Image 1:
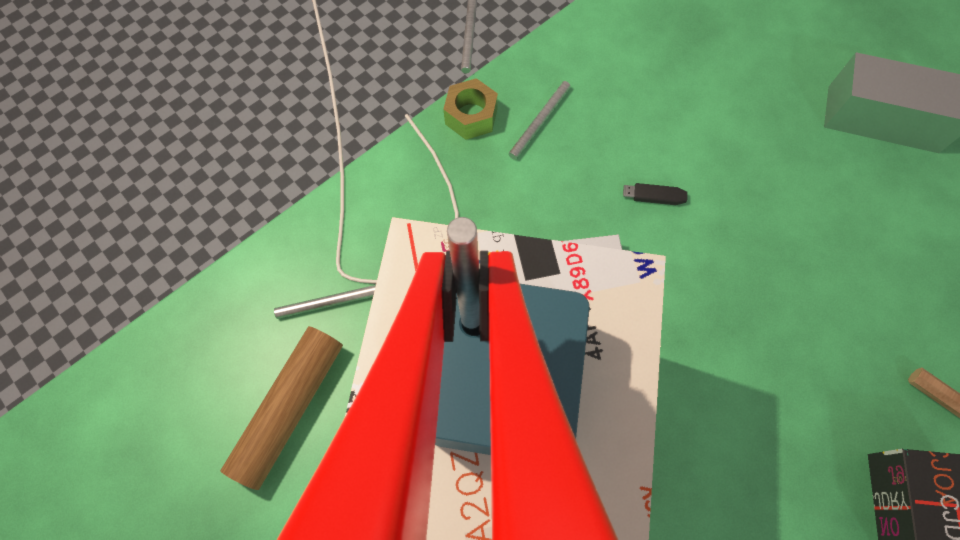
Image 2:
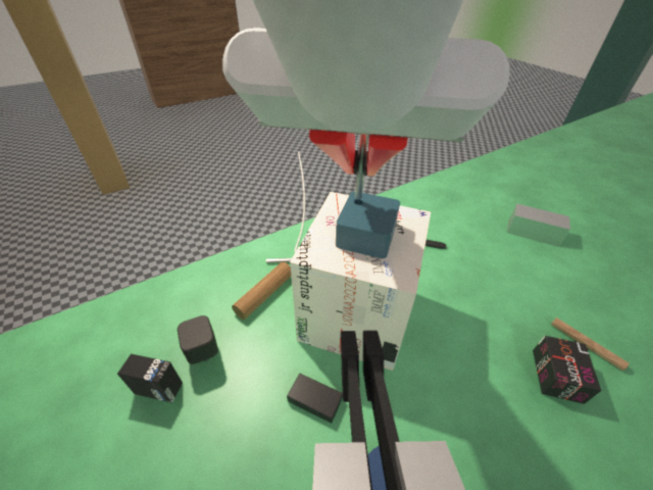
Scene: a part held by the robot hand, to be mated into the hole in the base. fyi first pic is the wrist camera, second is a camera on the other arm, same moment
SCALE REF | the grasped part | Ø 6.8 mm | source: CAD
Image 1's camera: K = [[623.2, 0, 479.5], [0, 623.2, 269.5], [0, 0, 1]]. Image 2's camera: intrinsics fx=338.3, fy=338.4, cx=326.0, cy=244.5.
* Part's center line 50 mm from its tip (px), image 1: (465, 259)
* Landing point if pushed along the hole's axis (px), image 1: (471, 322)
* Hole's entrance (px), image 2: (358, 201)
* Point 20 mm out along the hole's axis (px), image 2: (360, 183)
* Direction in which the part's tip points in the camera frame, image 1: [0.02, 0.36, 0.93]
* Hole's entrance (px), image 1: (474, 322)
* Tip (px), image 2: (358, 197)

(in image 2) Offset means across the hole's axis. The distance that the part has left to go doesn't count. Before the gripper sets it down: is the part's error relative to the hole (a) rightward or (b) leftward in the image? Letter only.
b

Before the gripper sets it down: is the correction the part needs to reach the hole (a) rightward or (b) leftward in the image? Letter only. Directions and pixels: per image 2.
a
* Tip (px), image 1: (471, 318)
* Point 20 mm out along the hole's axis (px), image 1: (472, 303)
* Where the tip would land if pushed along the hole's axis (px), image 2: (358, 201)
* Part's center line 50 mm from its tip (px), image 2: (362, 146)

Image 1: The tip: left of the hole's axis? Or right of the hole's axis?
Left

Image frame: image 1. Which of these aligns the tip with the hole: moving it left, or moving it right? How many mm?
Right, 0.9 mm
